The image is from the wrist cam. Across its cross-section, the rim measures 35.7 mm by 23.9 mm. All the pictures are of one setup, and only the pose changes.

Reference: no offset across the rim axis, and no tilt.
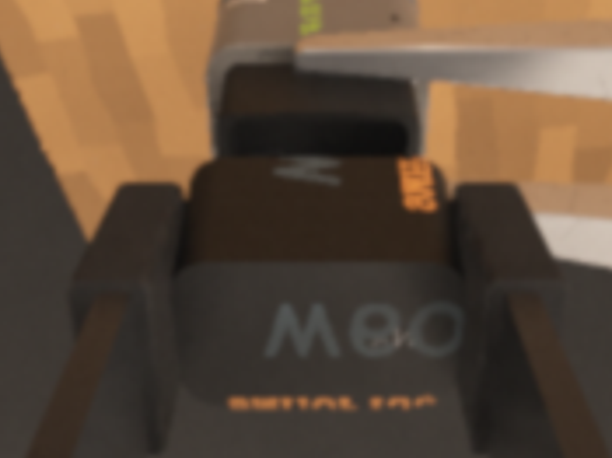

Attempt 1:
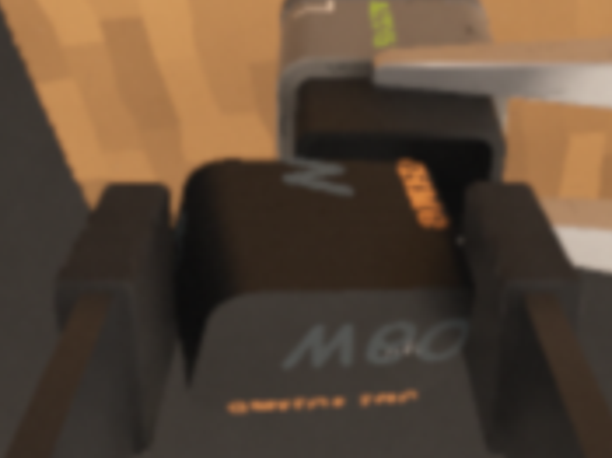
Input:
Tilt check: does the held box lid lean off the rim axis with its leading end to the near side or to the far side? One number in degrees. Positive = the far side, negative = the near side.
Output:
-12
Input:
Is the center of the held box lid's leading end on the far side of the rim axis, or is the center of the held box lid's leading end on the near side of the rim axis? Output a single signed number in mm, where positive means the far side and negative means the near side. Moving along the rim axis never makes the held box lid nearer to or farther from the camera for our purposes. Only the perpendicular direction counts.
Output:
-1.3
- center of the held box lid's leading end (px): [298, 224]
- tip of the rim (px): [398, 190]
